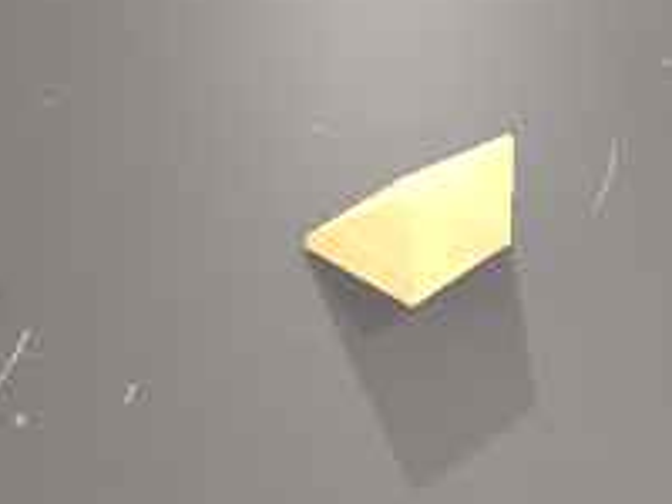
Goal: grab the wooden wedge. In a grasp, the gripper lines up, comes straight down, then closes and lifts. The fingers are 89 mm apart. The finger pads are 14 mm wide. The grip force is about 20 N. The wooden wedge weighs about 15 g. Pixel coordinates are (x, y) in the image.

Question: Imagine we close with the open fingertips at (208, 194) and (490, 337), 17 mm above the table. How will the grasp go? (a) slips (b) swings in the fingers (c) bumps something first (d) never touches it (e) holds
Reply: d
